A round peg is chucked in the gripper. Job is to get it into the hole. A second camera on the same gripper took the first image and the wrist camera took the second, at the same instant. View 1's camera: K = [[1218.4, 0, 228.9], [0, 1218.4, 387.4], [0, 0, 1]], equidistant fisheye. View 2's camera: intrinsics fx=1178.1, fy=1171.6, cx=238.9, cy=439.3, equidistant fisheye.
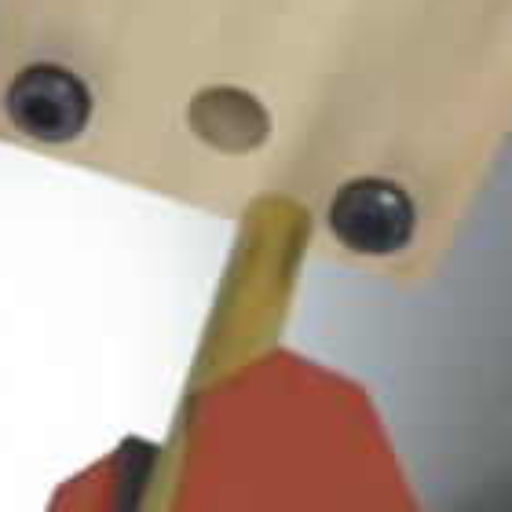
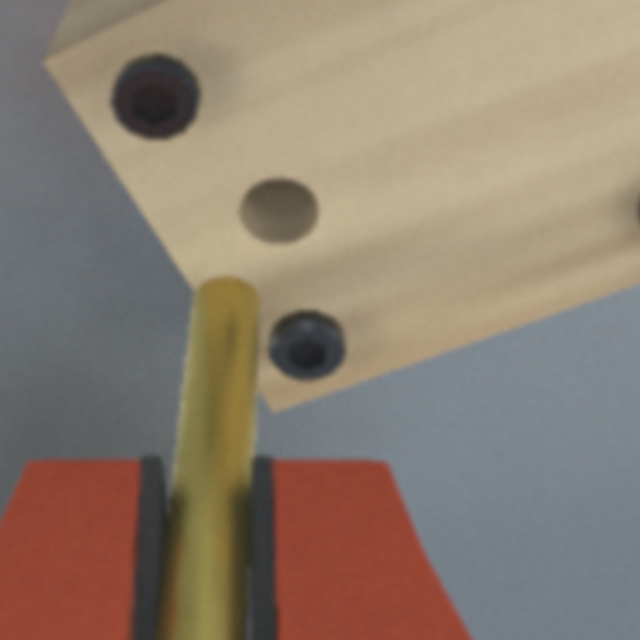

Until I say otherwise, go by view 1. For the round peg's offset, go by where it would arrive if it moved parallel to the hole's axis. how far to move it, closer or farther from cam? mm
closer, 6.9 mm
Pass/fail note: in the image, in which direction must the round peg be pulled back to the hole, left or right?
Left
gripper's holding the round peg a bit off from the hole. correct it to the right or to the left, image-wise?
to the left
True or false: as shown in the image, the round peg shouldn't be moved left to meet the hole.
False
